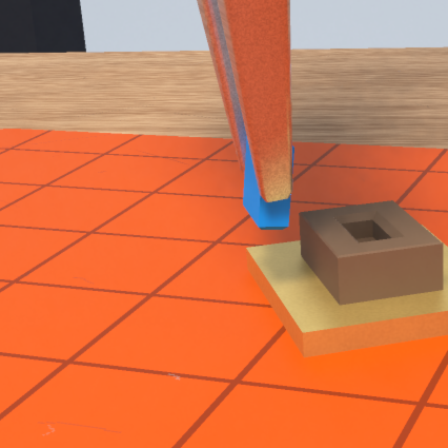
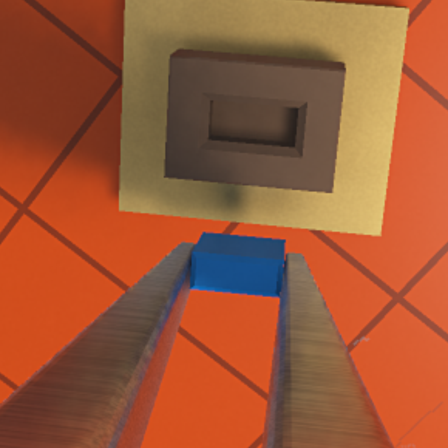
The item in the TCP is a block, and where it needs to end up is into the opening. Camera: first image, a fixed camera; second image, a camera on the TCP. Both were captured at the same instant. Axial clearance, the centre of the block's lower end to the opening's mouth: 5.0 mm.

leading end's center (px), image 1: [264, 219]
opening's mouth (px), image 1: [367, 226]
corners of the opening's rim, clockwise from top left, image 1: [340, 217], [372, 213], [395, 235], [362, 239]
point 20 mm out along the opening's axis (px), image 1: [365, 143]
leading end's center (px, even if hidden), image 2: [243, 251]
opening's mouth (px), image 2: [252, 125]
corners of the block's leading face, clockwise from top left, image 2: [207, 236], [280, 242], [278, 267], [206, 260]
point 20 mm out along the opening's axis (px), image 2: [243, 147]
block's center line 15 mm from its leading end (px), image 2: [238, 269]
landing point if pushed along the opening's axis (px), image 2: [245, 243]
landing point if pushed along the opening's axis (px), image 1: [266, 240]

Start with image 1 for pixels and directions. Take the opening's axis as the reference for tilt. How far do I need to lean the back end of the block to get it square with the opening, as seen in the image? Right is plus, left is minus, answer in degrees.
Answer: -7.3°

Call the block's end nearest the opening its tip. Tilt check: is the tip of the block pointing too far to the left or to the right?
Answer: left

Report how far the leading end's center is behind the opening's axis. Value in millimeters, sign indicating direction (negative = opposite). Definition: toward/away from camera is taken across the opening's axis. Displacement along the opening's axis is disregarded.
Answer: -6.6

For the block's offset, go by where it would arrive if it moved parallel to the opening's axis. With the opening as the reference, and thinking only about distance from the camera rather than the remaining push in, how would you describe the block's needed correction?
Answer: Further from the camera
